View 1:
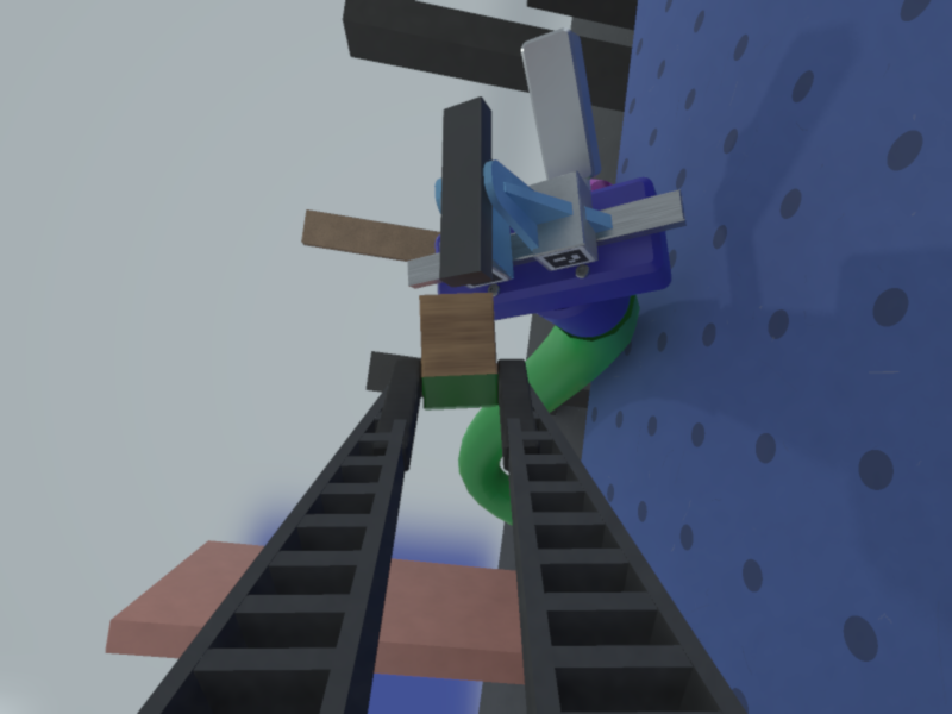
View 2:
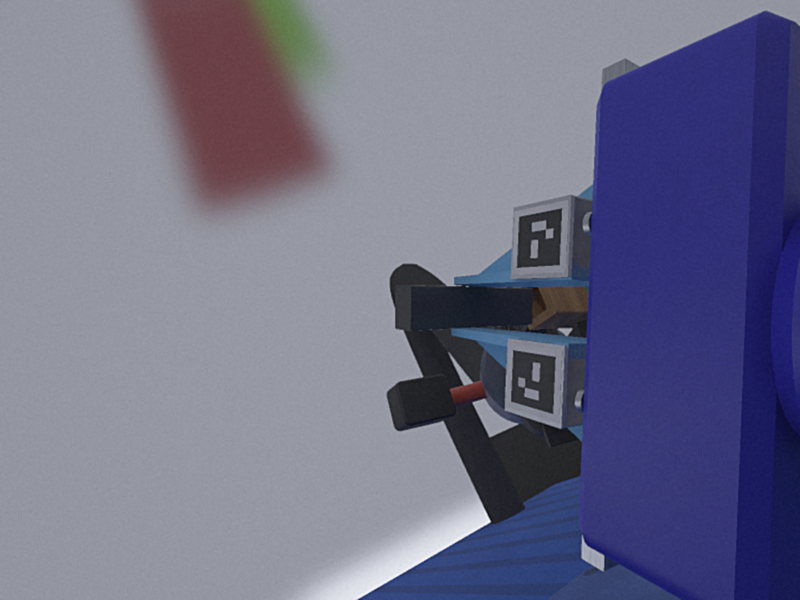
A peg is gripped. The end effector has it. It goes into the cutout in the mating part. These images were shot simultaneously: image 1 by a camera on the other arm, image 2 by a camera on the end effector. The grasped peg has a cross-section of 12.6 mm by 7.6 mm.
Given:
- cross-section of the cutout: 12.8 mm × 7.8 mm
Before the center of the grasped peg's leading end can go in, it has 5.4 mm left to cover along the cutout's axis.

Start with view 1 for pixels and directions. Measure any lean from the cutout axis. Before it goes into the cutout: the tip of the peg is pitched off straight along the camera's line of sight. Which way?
Toward the lens
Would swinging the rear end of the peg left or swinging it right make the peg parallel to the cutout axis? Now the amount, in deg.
3 degrees left
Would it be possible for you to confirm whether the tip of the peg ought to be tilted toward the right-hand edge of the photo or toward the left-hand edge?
It ought to be tilted toward the right-hand edge.
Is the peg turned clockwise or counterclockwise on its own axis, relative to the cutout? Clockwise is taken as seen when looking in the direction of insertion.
Clockwise
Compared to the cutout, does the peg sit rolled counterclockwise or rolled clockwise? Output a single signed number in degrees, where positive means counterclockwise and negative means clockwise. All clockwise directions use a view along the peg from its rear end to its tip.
-30
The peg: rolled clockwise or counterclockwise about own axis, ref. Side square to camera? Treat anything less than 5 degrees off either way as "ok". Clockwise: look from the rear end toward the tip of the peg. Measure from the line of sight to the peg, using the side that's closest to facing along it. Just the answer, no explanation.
Clockwise
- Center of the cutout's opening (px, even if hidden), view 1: (455, 300)
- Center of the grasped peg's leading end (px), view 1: (465, 279)
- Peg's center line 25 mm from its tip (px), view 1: (466, 194)
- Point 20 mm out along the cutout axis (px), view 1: (452, 228)
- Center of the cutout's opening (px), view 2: (533, 298)
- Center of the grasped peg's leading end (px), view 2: (523, 306)
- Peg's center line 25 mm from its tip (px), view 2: (471, 306)
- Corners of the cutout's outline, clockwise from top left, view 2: (519, 288), (533, 277), (547, 309), (532, 319)
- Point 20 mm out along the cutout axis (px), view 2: (489, 297)
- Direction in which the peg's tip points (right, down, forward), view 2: [0.82, 0.00, 0.57]
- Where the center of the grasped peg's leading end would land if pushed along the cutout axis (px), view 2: (534, 306)
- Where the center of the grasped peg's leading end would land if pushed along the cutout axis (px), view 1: (466, 299)
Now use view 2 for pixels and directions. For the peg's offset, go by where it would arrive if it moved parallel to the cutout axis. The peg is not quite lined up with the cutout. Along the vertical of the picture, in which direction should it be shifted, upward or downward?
Upward
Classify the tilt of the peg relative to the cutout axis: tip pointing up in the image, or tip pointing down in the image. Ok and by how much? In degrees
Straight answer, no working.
1 degree up
